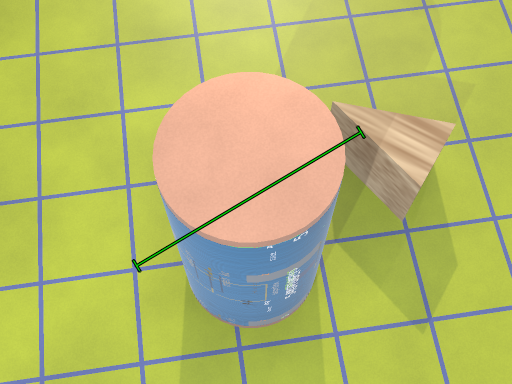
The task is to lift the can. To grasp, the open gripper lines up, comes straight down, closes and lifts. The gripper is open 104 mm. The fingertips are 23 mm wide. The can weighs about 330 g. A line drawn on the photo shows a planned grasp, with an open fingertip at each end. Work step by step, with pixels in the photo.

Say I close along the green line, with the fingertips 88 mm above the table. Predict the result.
Open fingertips: (136, 265) and (360, 132)
Way in: clear.
The fingers overlap it by 34 mm from their tips.
Width at the pads: 65 mm
Once gripped, the pads press on it head-on.
Weight: about 330 g
Center of mass: (250, 219), 2 mm horizontally from the middle of where it's gripped
The pads can hold that.
Answer: It's held firmly, and lifts cleanly.
